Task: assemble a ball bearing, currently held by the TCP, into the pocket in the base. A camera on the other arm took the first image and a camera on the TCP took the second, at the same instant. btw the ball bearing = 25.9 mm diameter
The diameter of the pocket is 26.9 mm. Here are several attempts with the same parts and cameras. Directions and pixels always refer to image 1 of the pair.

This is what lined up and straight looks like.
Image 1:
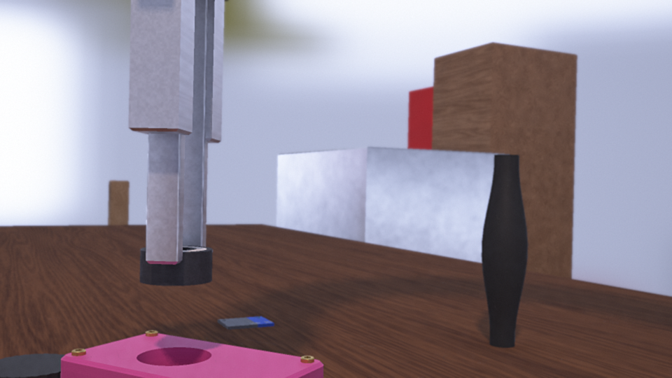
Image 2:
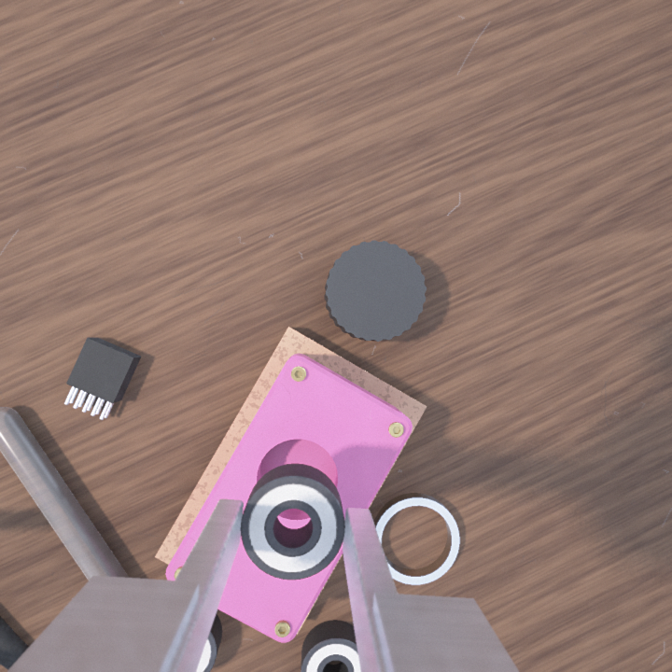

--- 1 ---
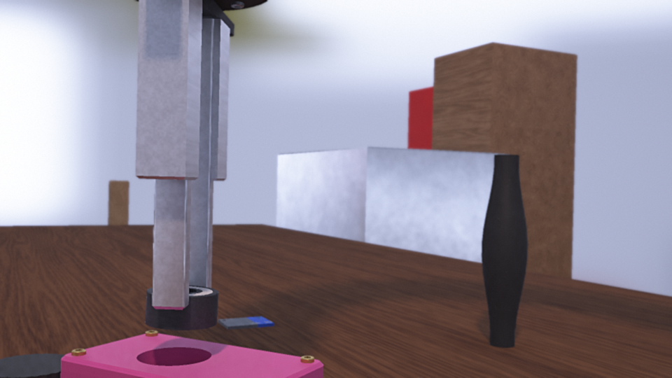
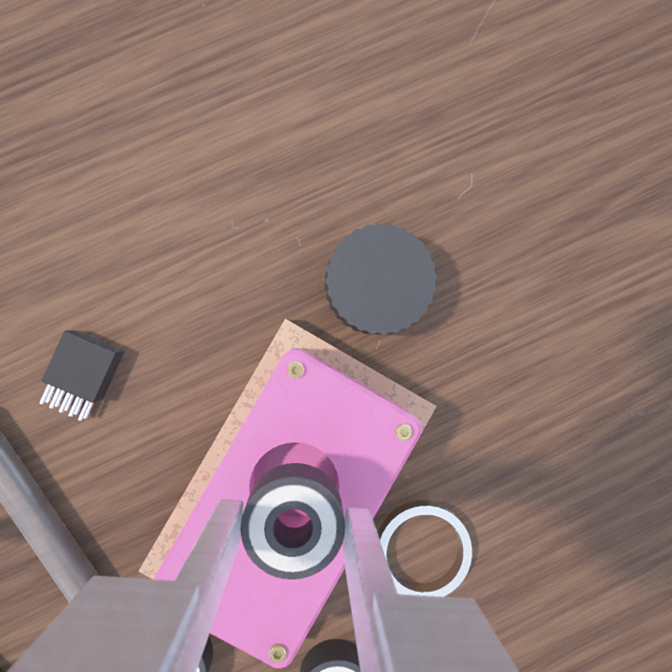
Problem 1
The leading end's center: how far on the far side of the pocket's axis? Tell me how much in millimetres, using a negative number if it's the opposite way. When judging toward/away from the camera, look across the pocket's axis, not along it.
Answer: 0.0
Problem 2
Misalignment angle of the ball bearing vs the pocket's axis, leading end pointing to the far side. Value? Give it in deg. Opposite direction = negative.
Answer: 0.5
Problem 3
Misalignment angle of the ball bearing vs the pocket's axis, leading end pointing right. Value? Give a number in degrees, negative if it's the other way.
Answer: -1.9
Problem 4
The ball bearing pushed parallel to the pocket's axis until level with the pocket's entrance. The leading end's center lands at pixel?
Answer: [180, 355]

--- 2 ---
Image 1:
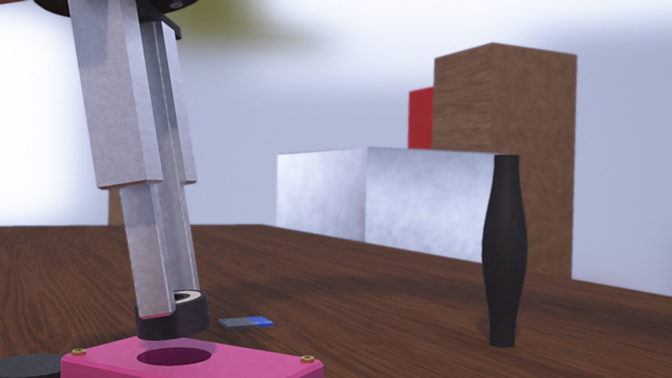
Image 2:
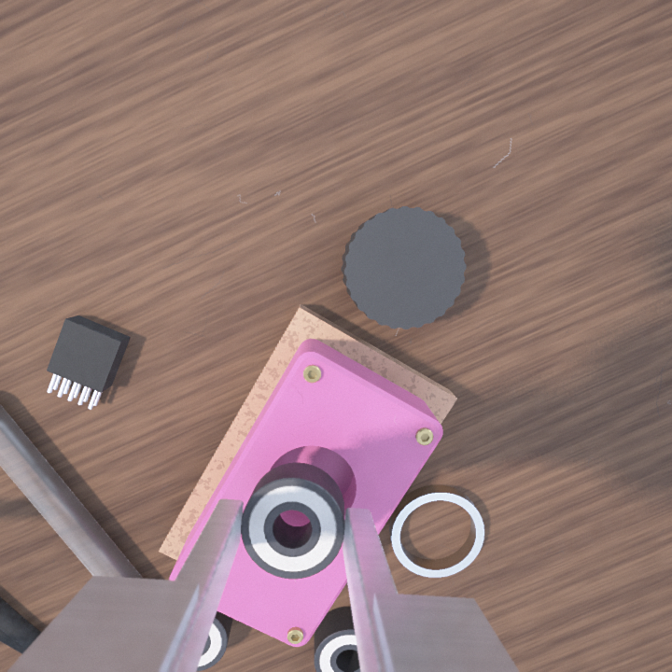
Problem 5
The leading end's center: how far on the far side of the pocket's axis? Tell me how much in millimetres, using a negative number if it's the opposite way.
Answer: -3.6
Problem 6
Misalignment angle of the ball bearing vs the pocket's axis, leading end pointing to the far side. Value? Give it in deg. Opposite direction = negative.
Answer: 2.0
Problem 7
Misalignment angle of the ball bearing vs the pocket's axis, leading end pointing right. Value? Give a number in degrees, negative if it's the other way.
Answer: 7.2
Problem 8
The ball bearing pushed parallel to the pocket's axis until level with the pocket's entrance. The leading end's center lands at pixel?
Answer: [173, 358]

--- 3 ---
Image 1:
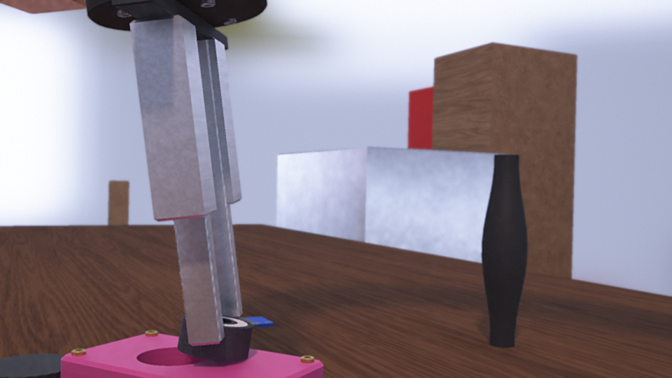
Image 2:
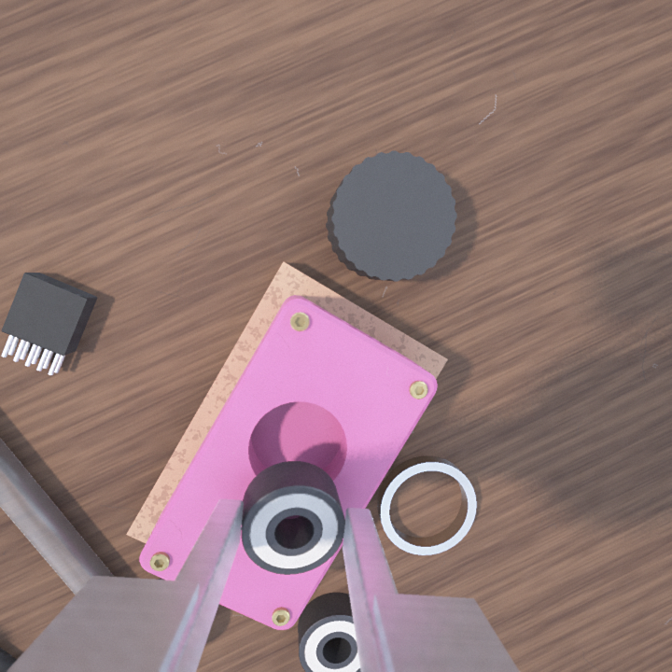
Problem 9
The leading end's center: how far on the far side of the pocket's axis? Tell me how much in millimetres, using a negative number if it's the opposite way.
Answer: -4.5
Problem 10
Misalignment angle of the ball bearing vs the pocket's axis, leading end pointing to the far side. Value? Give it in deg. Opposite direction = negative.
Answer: -2.0
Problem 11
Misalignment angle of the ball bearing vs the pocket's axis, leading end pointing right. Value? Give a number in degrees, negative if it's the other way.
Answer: -8.7
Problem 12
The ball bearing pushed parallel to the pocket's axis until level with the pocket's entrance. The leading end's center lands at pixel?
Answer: [212, 358]

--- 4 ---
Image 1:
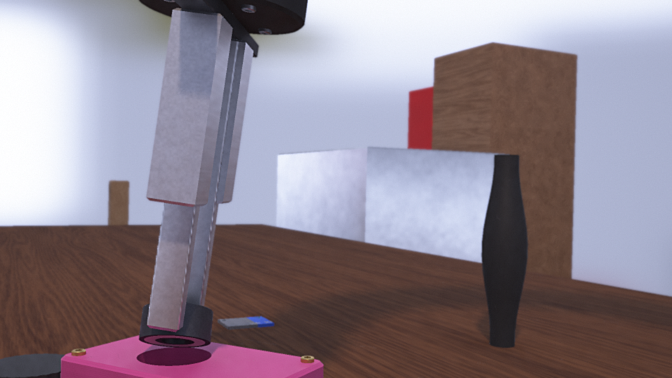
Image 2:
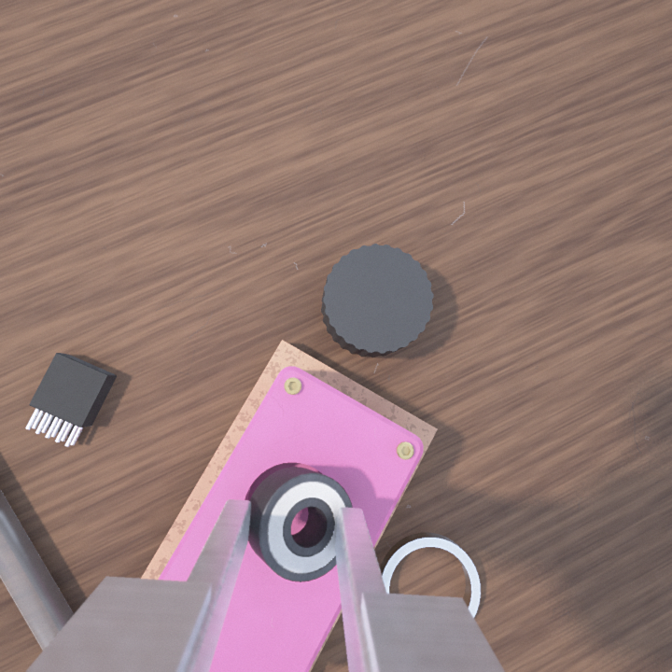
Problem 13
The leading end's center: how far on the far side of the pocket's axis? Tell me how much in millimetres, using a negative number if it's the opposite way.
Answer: 0.4
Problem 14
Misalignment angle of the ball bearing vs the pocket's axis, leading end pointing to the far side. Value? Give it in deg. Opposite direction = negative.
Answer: -23.1
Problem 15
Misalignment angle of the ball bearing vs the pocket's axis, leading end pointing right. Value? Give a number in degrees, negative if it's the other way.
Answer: -5.0
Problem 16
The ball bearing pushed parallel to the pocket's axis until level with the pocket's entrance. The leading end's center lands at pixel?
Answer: [174, 355]

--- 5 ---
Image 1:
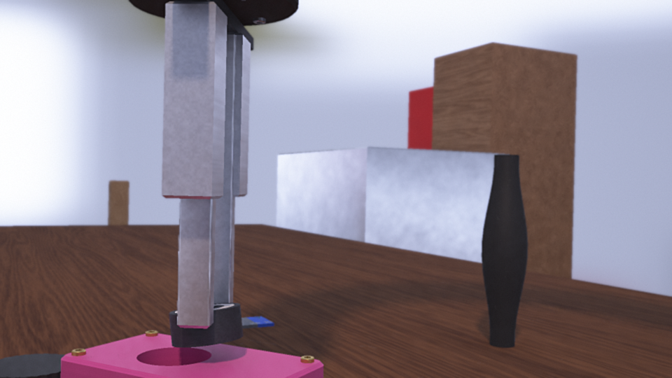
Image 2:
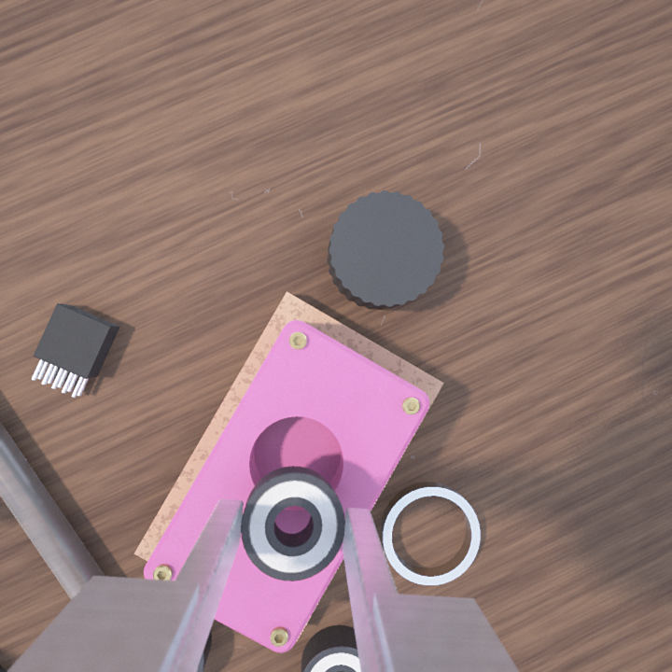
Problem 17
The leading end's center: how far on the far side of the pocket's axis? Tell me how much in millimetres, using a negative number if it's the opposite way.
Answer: -3.1
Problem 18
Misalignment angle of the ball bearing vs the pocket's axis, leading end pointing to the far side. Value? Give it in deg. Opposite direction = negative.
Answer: -5.1
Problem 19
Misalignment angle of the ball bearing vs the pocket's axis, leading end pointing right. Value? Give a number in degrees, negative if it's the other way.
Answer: 6.5
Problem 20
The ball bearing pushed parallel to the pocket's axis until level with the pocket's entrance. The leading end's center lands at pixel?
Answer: [207, 357]
